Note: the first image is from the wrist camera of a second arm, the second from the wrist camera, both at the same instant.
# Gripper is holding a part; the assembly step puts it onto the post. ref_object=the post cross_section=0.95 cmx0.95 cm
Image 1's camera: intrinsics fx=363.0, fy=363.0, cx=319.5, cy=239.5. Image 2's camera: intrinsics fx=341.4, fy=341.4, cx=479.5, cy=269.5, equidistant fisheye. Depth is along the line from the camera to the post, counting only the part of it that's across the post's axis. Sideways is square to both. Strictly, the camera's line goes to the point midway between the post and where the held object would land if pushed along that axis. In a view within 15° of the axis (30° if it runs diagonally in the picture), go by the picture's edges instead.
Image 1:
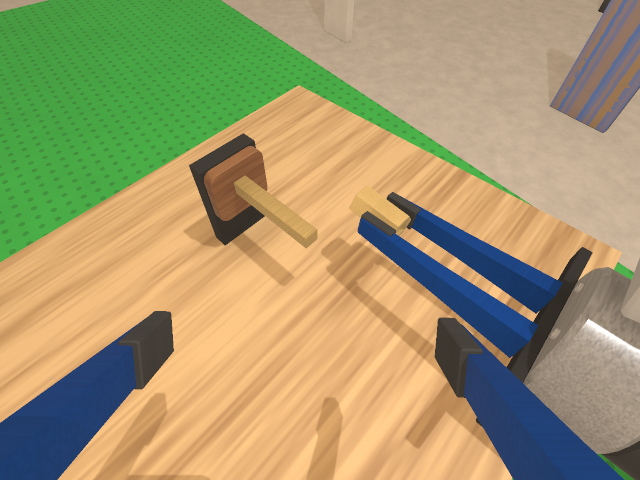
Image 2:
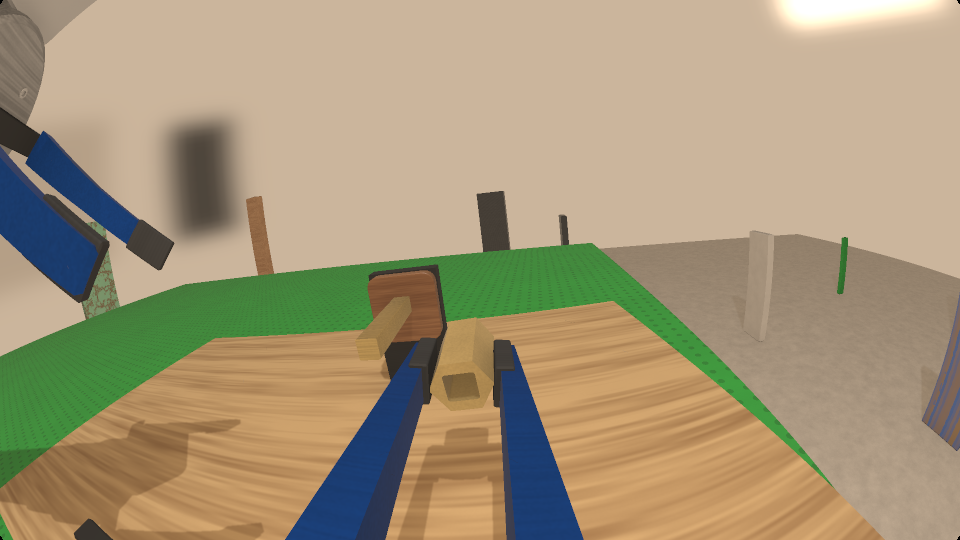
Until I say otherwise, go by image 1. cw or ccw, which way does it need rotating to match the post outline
cw
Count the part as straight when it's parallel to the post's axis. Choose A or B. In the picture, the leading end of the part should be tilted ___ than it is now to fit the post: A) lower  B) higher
A
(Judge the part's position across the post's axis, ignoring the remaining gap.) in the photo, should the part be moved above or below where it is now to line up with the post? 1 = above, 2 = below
2
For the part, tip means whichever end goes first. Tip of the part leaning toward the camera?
Yes
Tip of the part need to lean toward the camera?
No
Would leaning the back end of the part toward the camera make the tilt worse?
No
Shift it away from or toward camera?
Toward
